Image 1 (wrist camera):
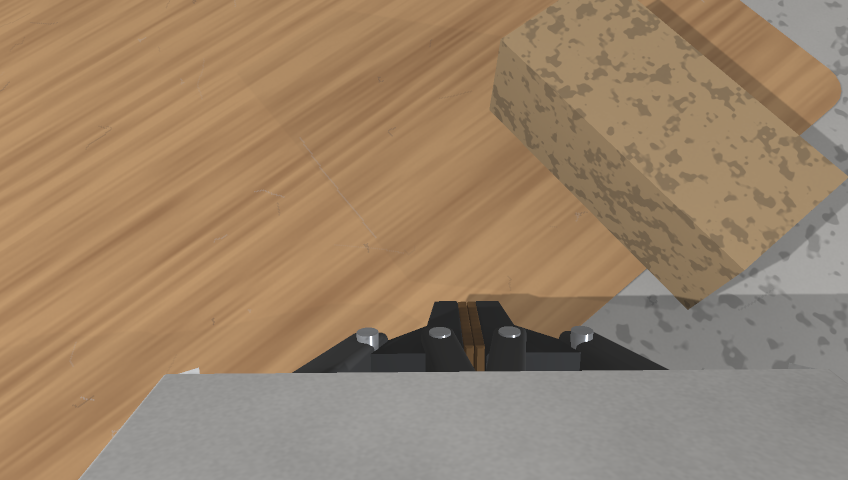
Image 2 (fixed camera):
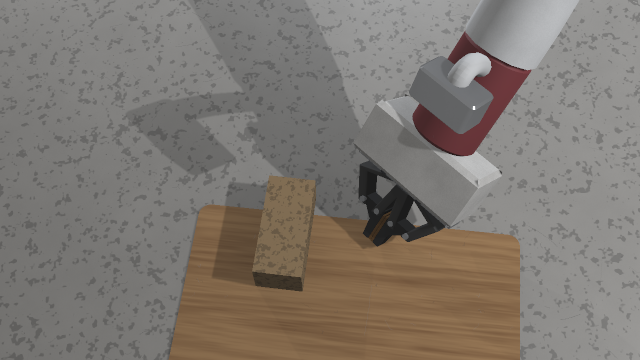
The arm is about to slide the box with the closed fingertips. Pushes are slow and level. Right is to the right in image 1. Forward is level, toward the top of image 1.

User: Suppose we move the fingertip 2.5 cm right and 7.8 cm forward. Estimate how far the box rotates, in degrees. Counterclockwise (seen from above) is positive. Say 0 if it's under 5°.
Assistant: -17

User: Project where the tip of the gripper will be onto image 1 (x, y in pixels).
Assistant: (542, 67)

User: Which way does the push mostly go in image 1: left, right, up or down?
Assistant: up

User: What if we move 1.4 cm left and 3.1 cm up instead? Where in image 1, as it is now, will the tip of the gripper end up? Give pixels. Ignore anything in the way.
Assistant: (404, 287)
